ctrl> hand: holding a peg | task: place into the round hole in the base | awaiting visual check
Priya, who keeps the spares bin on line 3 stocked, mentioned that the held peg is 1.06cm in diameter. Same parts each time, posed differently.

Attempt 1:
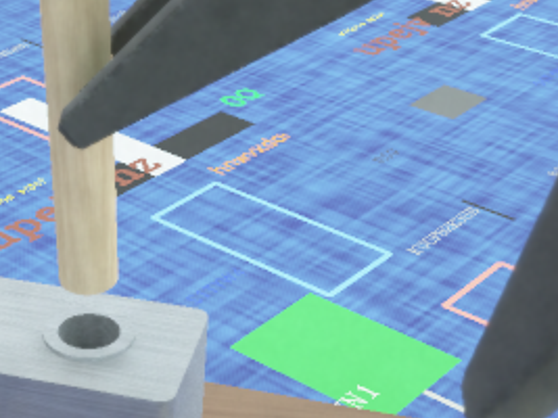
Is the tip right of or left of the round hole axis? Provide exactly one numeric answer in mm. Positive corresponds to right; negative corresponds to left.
0.0
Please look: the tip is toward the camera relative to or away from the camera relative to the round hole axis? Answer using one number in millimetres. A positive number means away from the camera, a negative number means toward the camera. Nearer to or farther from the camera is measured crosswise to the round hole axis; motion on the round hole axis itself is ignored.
0.0
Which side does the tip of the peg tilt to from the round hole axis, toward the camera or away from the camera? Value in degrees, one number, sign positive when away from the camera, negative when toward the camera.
4.8

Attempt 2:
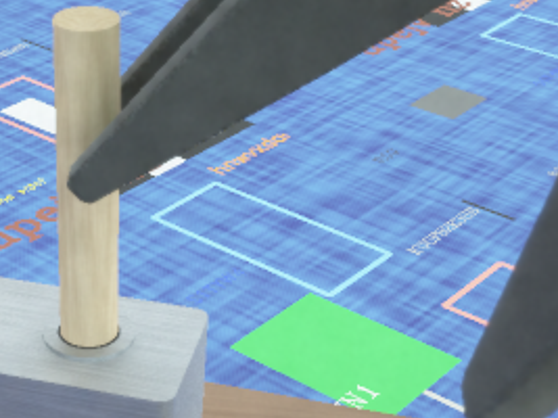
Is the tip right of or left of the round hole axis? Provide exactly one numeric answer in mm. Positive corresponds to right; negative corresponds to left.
0.0
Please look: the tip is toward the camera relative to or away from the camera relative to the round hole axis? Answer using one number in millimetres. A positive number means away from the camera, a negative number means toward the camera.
0.0
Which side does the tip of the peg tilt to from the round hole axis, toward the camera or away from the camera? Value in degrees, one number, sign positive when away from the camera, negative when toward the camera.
0.0
